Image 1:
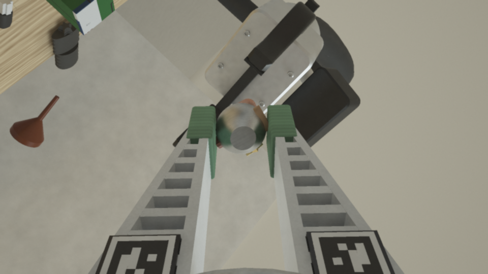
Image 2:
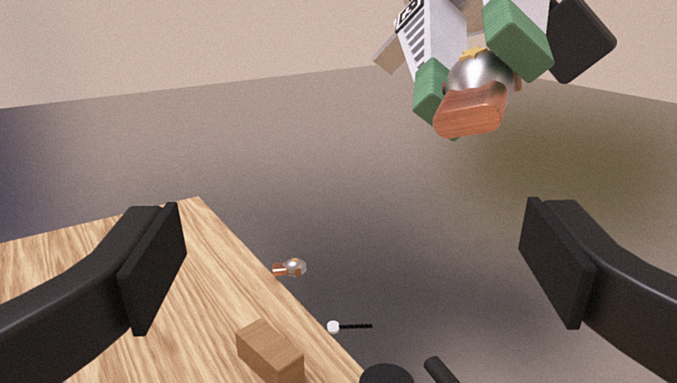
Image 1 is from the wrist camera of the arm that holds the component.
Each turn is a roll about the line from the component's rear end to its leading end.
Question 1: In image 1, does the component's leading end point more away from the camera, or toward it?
away

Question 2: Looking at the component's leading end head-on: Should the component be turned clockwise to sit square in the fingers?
no
